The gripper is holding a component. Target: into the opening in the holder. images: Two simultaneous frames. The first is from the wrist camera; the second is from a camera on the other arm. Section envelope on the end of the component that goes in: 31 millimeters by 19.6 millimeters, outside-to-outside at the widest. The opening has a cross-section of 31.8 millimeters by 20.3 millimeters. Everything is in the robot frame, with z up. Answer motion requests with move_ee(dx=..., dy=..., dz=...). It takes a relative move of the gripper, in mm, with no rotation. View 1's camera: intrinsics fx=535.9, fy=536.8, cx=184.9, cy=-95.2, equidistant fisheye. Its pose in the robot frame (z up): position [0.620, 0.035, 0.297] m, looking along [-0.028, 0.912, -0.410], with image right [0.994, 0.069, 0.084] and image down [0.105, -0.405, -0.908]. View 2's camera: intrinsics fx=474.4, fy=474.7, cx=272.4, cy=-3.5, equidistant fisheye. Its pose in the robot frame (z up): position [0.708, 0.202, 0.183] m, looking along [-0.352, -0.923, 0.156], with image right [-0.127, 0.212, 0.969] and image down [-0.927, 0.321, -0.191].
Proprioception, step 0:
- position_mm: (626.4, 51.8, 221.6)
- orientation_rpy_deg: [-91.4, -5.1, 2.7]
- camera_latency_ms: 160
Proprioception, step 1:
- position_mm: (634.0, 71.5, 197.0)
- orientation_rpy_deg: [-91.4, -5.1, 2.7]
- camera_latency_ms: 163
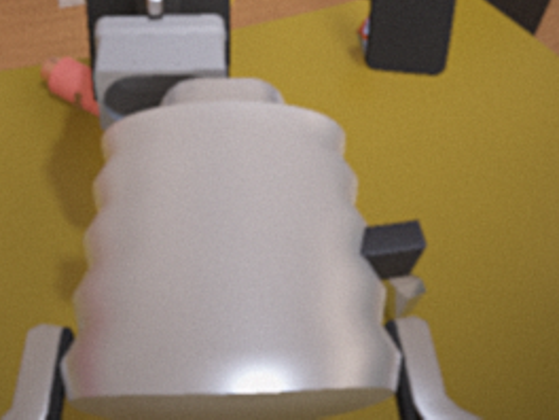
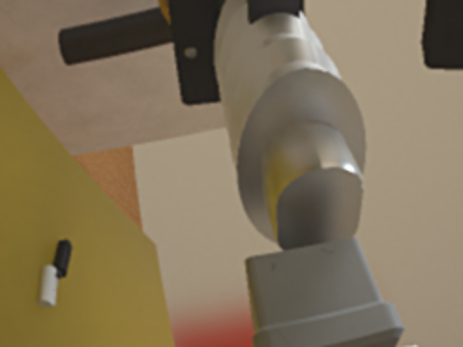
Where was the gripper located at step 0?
(626.4, 51.8, 221.6)
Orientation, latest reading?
[-91.4, -5.1, 2.7]
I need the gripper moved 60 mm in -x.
move_ee(dx=-60.0, dy=0.0, dz=0.0)
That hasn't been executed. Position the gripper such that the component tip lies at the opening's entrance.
move_ee(dx=-15.9, dy=6.0, dz=-7.4)
